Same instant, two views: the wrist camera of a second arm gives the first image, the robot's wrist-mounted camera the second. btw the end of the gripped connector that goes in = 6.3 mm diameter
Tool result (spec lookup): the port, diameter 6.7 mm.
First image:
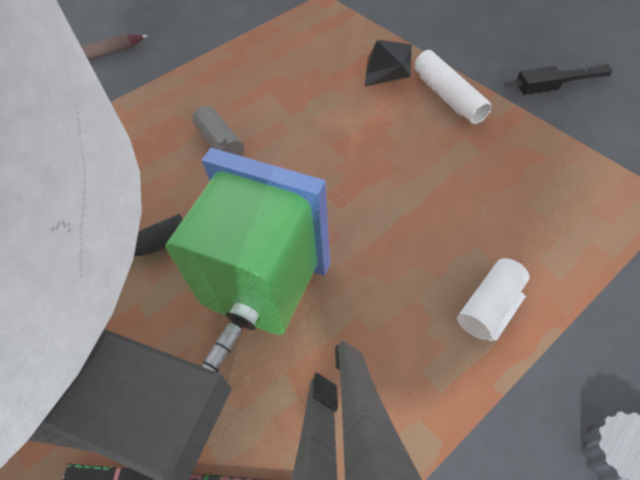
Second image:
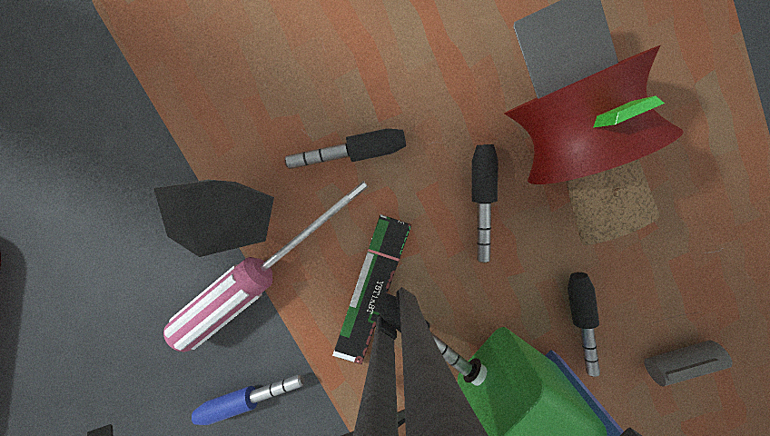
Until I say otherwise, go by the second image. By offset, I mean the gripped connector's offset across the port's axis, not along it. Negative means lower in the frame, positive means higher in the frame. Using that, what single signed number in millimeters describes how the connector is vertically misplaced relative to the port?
-1 mm

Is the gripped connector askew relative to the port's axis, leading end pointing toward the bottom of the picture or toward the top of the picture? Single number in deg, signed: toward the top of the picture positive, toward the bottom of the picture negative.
-4

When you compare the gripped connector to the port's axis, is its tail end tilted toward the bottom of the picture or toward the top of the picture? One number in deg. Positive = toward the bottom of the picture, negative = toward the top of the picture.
-4

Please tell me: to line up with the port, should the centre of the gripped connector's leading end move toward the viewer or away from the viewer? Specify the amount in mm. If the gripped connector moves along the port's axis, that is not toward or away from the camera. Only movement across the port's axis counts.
2 mm away

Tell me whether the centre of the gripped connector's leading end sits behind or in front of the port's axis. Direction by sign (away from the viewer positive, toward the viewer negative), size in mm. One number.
-2

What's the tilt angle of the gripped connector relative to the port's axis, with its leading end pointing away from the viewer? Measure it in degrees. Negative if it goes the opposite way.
1

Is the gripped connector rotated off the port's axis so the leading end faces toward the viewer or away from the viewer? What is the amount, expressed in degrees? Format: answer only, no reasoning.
1 degree away

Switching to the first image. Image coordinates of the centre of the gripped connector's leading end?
(236, 325)

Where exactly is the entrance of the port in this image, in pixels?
(240, 321)

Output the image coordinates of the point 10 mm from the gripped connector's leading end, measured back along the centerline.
(221, 349)

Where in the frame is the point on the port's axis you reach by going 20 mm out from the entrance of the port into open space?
(213, 371)

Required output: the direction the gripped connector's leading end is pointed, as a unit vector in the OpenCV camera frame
[0.44, -0.76, 0.47]

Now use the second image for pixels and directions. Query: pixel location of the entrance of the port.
(472, 370)

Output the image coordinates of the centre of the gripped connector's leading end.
(468, 370)

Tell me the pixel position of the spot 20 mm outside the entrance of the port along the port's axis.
(439, 347)

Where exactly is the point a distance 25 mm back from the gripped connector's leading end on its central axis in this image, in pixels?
(429, 339)

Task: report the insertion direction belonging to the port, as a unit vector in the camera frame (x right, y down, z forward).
[0.80, 0.59, 0.10]

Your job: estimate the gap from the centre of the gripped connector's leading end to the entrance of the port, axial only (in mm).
3

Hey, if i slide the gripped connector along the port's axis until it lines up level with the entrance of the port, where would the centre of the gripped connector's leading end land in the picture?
(472, 373)

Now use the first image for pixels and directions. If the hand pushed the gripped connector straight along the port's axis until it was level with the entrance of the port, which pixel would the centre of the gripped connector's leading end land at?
(240, 319)
